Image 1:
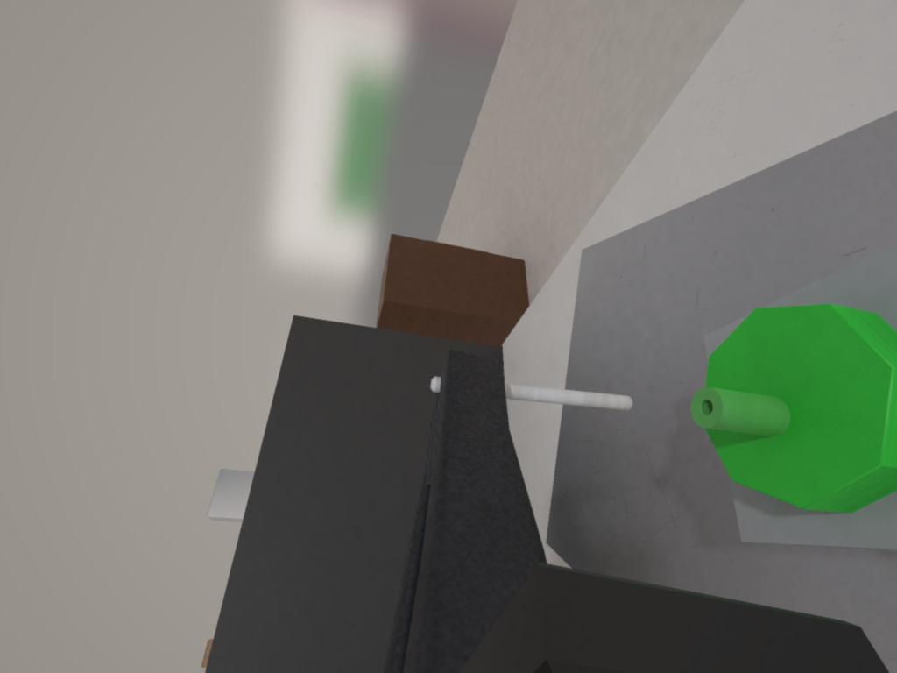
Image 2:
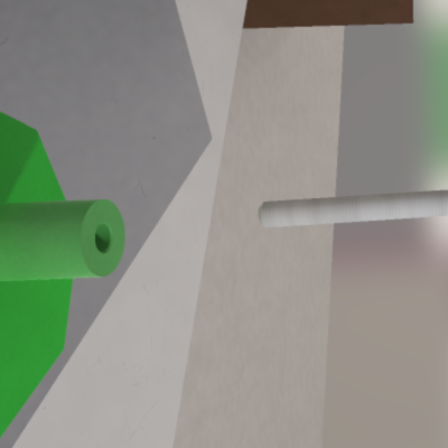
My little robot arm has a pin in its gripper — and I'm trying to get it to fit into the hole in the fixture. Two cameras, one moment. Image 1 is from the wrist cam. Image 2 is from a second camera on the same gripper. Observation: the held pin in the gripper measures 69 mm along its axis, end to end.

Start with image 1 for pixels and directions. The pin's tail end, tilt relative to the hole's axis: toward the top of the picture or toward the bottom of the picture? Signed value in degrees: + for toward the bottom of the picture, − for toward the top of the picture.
2
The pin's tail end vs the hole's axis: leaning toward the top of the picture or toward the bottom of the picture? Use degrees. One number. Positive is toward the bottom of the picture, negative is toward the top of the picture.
2
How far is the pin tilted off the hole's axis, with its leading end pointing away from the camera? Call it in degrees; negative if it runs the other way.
0
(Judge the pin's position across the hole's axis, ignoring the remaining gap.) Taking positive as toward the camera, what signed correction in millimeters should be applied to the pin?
+2.1 mm
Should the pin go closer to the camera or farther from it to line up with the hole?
Closer
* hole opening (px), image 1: (706, 407)
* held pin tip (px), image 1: (629, 403)
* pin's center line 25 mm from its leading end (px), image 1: (563, 396)
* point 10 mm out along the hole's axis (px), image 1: (681, 403)
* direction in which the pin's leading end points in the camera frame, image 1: [0.97, 0.12, 0.21]
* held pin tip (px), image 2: (260, 214)
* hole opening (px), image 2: (104, 237)
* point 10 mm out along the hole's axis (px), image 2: (158, 235)
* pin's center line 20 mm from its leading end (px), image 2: (366, 207)
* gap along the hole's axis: 28.7 mm
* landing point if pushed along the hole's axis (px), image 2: (105, 221)
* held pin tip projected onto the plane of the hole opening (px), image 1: (701, 412)
